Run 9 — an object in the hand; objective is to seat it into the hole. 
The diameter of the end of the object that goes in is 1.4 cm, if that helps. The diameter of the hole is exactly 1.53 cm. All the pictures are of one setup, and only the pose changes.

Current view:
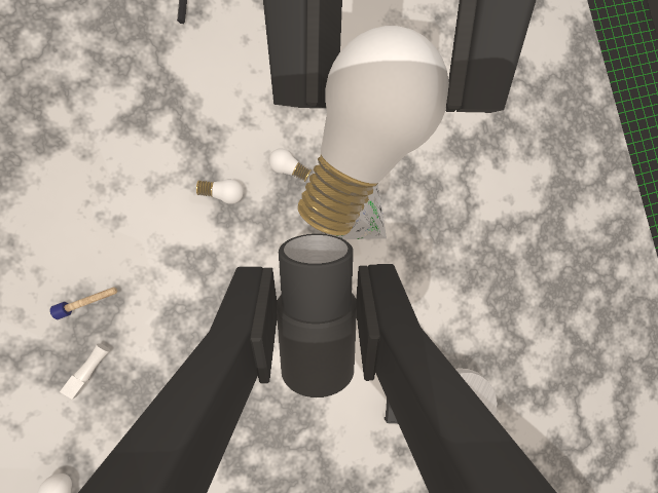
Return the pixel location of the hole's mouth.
(315, 248)

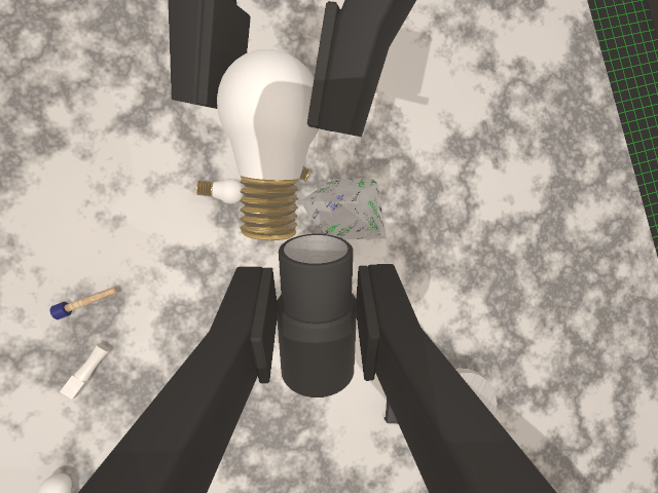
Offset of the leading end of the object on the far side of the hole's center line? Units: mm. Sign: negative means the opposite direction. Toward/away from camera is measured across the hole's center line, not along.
5.1
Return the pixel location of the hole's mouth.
(315, 248)

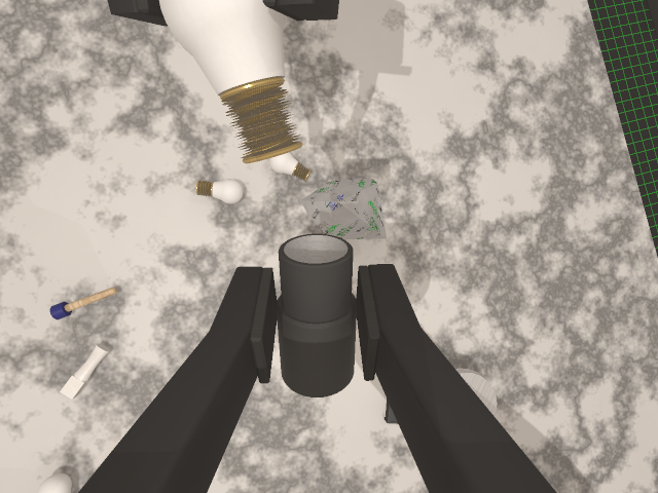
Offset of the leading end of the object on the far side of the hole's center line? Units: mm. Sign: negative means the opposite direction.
2.1
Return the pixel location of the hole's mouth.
(315, 248)

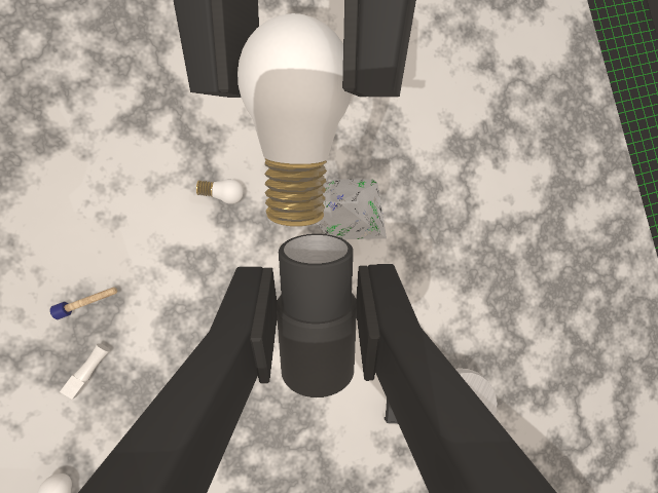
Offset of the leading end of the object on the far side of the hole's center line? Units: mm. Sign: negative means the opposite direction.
2.7
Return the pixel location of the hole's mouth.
(315, 248)

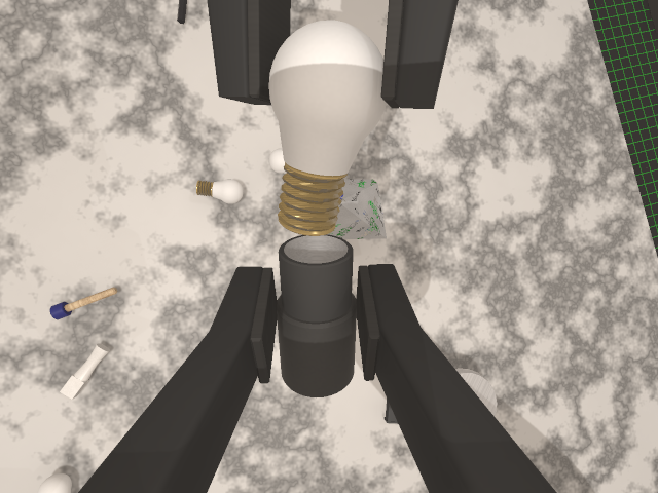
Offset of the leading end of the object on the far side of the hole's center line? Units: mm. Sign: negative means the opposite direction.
0.2
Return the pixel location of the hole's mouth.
(315, 248)

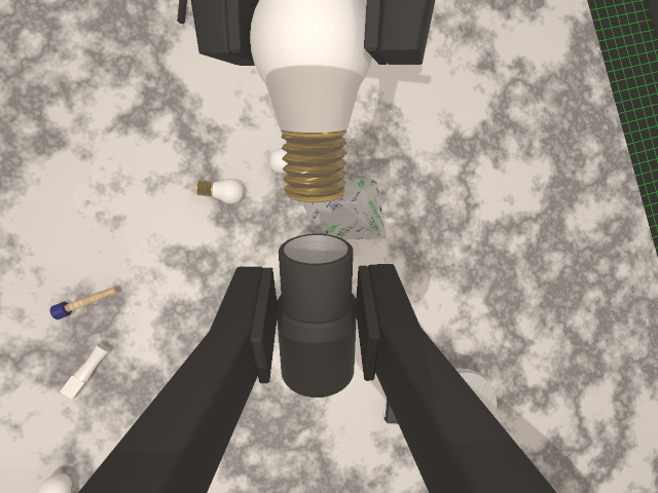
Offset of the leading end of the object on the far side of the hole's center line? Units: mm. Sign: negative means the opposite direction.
0.0
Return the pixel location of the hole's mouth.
(315, 248)

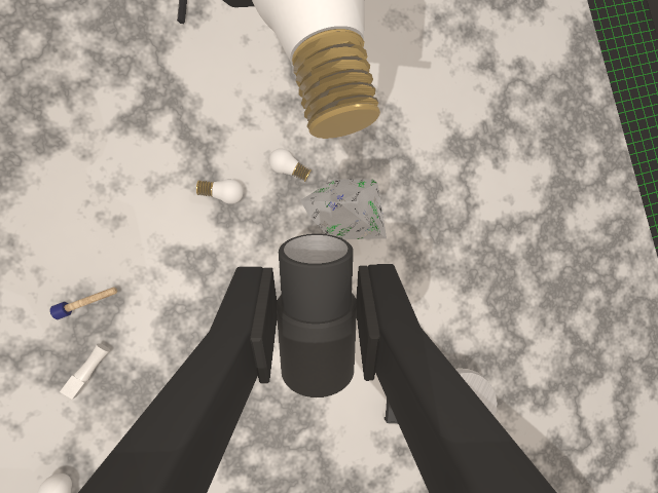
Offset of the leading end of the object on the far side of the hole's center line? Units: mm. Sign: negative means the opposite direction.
-7.6
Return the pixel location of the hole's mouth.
(315, 248)

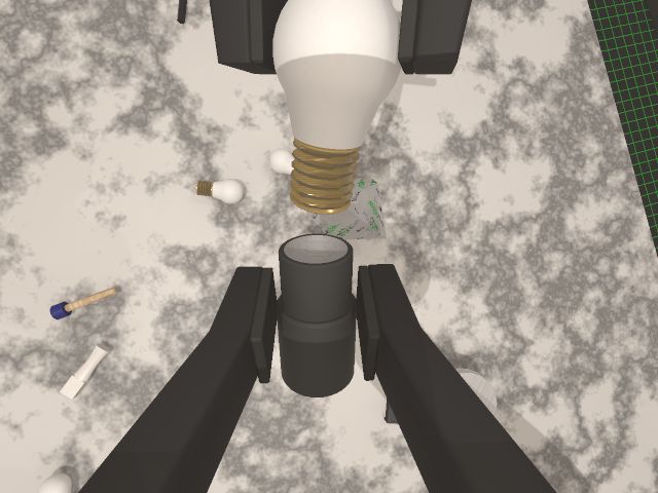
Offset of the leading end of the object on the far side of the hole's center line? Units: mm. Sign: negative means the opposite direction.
-1.2
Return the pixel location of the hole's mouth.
(315, 248)
